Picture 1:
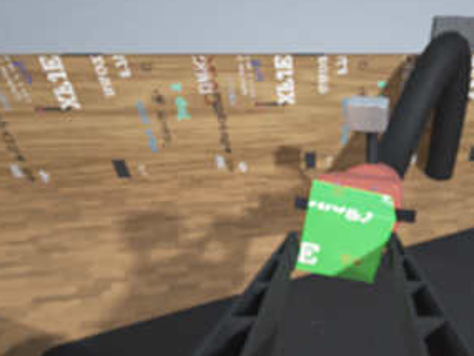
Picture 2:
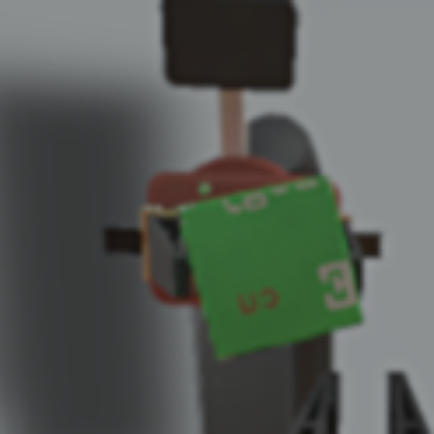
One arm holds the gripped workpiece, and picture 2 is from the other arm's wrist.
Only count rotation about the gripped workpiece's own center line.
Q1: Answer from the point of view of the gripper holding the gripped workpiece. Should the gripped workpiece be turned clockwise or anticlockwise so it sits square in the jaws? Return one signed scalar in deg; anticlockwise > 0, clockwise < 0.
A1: 14
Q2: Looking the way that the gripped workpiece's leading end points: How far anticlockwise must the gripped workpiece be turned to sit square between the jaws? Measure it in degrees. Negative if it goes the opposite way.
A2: 14
